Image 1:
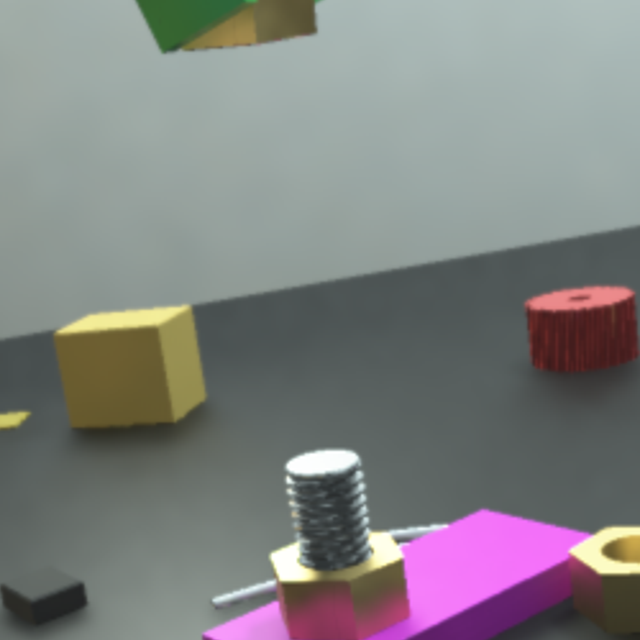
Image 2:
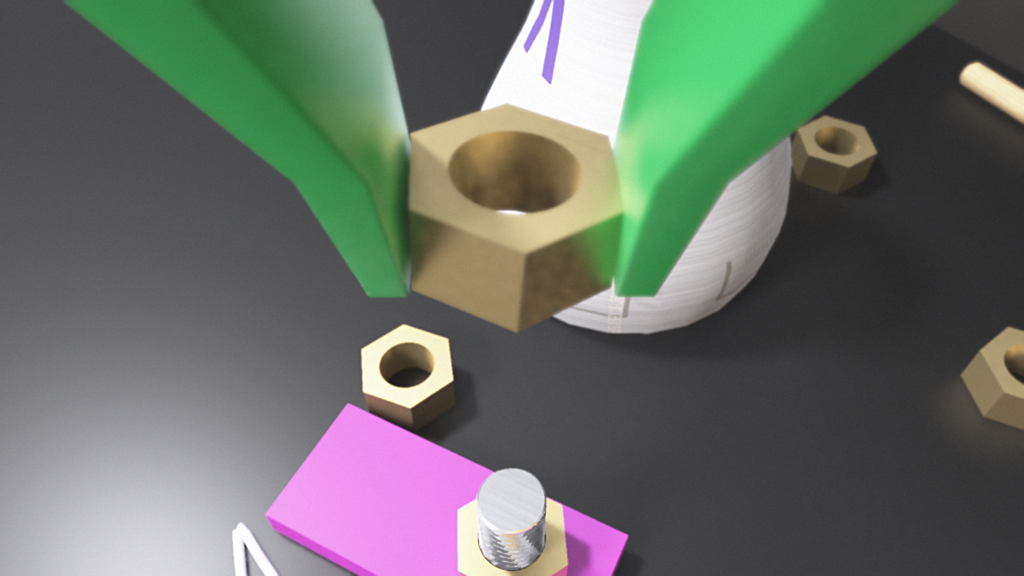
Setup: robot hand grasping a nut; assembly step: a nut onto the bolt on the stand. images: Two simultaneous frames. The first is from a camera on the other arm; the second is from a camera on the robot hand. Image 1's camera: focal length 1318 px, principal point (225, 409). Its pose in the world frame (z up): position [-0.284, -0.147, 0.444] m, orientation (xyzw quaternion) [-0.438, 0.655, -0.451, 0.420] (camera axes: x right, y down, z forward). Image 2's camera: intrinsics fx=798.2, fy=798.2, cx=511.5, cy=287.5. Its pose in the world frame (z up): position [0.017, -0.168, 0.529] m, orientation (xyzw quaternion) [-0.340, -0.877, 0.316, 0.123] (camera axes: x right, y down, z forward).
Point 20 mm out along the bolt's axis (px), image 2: (511, 455)
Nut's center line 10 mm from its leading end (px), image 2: (513, 192)
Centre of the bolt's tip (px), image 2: (511, 499)
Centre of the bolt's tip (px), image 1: (322, 461)

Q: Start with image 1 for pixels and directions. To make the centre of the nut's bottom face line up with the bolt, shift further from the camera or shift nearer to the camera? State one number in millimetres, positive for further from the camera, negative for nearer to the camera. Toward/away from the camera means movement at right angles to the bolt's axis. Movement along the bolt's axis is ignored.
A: -2.0

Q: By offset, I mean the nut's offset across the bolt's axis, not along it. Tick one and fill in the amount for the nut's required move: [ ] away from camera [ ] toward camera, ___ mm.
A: Toward camera, 2.0 mm

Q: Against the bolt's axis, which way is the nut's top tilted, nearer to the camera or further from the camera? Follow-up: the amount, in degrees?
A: Nearer, 5 degrees

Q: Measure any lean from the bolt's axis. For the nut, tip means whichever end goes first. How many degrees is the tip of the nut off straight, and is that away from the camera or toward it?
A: 5°, away from the camera
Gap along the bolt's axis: 85.1 mm
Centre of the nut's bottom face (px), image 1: (244, 40)
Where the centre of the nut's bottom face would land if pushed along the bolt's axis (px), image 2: (509, 515)

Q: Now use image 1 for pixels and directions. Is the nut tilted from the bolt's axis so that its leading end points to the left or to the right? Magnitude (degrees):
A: Left, 2 degrees
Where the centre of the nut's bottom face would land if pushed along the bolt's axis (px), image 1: (306, 461)
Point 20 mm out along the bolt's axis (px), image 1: (308, 367)
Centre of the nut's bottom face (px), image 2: (508, 250)

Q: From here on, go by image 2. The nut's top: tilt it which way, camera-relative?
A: Toward the camera.
